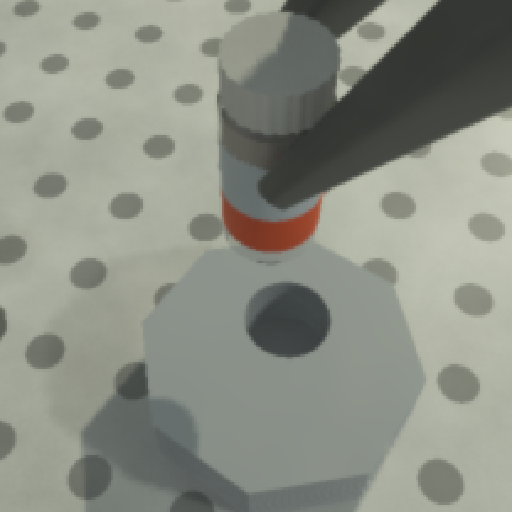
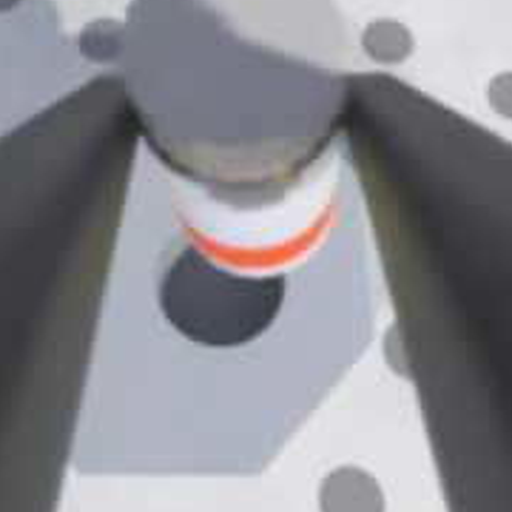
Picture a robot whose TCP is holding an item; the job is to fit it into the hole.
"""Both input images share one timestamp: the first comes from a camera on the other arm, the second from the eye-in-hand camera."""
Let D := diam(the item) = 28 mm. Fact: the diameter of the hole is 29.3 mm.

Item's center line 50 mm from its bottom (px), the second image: (239, 95)
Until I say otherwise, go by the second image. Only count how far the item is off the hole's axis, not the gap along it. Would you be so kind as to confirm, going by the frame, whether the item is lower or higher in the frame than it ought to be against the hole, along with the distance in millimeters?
Higher, 5 mm
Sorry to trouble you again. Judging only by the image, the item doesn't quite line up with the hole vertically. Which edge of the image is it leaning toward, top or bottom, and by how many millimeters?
Top, 5 mm
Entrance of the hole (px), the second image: (219, 277)
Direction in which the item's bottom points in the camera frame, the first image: [0.02, 0.55, 0.84]
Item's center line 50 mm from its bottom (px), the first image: (276, 108)
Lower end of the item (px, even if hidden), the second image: (255, 200)
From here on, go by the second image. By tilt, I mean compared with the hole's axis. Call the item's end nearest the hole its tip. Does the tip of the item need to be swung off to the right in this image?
No.
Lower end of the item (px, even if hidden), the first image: (269, 227)
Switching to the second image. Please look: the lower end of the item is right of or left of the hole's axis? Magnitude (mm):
Right, 8 mm
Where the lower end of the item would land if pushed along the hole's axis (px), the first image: (267, 301)
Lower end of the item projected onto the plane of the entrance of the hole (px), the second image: (254, 252)
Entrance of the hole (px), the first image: (287, 318)
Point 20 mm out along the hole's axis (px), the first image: (289, 286)
